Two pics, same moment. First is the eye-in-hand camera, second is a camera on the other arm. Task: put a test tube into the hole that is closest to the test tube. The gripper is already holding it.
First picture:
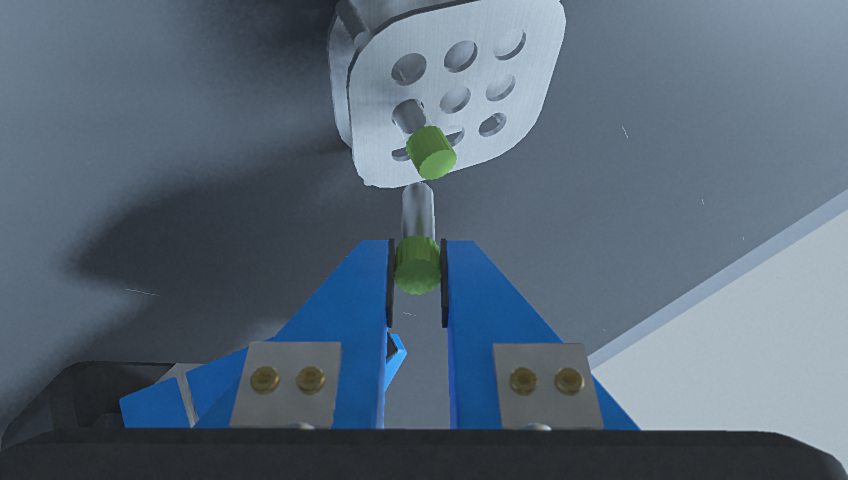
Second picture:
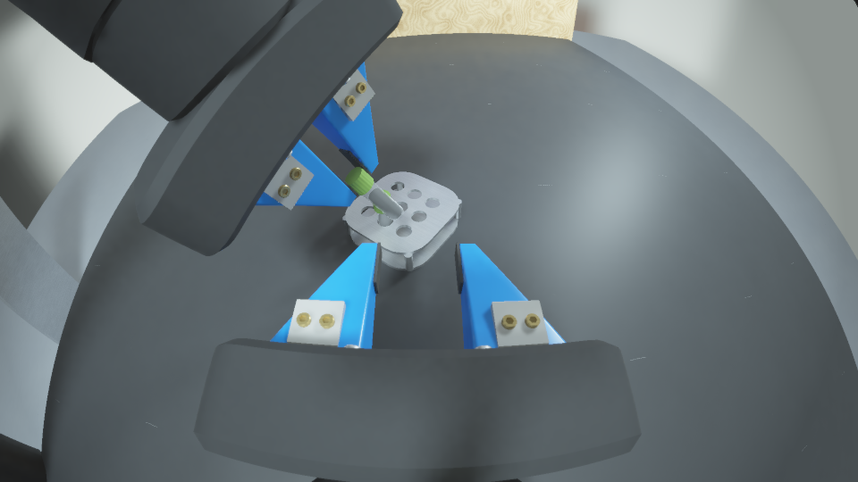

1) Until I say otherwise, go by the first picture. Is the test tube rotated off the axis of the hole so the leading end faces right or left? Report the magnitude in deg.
14 degrees right
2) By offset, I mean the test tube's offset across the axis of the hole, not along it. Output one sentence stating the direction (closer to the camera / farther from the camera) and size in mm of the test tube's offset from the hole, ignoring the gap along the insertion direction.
The test tube is 1.2 mm closer to the camera.
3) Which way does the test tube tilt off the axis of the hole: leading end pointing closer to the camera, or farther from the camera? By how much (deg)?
28 degrees farther
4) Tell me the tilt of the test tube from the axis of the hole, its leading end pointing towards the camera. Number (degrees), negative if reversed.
-28
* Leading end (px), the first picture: [417, 193]
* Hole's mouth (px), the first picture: [406, 149]
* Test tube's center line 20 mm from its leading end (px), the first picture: [417, 233]
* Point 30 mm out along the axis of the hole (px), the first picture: [446, 222]
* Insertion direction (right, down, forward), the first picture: [-0.39, -0.78, 0.49]
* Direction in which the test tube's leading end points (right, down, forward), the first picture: [0.00, -0.60, 0.80]
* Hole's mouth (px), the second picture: [403, 230]
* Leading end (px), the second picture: [397, 214]
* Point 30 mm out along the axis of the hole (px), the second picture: [399, 194]
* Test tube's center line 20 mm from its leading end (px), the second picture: [375, 195]
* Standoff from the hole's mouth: 17.4 mm
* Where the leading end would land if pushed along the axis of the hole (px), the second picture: [400, 234]
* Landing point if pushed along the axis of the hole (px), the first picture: [395, 152]
